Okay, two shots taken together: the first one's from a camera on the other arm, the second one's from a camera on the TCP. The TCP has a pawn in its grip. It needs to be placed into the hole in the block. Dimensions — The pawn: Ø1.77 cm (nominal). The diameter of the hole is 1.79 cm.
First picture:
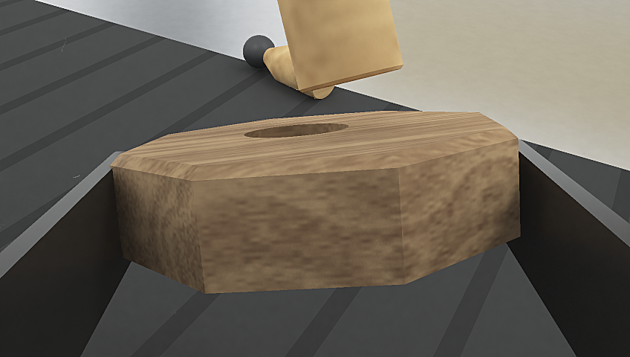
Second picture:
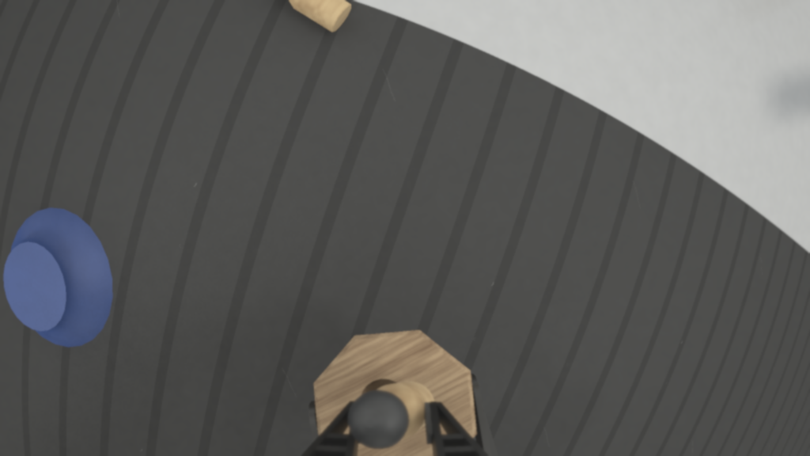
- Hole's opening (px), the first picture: [296, 130]
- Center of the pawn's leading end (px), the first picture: [351, 80]
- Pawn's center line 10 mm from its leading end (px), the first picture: [337, 20]
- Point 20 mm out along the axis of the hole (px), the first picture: [286, 9]
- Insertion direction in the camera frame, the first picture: [0.08, 0.98, 0.18]
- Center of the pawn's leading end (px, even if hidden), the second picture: [410, 405]
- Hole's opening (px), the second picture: [383, 402]
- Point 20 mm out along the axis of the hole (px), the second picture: [378, 409]
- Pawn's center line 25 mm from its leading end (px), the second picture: [394, 412]
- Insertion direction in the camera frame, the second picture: [0.04, 0.28, 0.96]
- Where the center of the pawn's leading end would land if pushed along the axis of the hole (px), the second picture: [410, 403]
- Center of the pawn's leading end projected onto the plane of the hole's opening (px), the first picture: [354, 126]
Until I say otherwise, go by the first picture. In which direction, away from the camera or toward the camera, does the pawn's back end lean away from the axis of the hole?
Away
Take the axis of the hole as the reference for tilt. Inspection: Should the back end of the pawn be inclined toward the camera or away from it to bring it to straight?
The back end should be inclined 4° toward the camera.
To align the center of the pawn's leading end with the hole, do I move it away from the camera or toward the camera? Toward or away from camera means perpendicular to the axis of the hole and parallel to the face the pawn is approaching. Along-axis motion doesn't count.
Away
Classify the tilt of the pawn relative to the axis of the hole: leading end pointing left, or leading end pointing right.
Right
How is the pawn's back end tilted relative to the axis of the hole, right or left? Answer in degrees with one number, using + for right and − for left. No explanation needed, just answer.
-9
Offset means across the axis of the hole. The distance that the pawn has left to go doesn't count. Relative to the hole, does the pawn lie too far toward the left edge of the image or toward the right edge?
It lies too far toward the right edge.
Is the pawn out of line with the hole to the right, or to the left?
right
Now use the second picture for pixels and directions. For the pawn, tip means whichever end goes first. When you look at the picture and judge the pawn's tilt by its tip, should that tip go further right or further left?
The tip should go further left.
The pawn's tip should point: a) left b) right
a
